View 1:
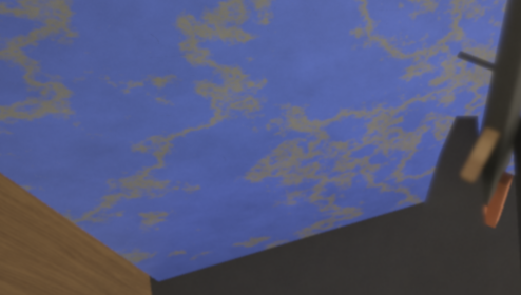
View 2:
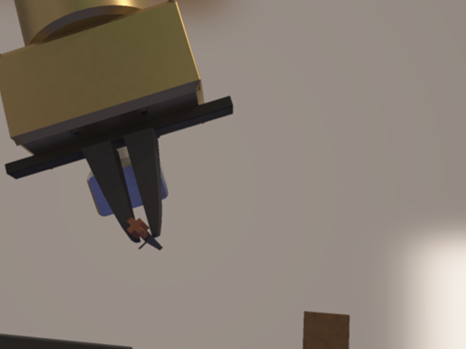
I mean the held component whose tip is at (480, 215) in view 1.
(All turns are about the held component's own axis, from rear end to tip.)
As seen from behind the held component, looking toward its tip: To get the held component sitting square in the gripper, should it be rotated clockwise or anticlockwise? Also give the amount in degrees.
Anticlockwise, 27°
